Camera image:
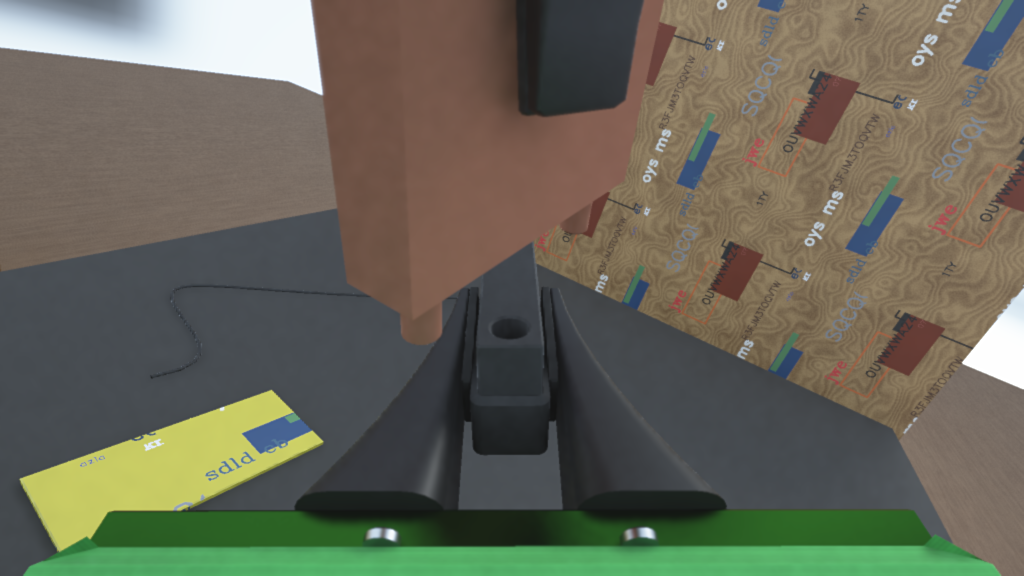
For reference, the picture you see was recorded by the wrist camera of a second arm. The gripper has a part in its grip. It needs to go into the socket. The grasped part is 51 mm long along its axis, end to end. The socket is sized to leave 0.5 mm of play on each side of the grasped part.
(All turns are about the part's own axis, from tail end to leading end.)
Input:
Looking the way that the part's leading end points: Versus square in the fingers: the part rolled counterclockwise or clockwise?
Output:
Counterclockwise
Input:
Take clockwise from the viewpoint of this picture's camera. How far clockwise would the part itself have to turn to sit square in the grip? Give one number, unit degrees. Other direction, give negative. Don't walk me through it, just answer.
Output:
24.9
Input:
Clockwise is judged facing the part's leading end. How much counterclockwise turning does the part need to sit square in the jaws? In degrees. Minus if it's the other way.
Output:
24.9
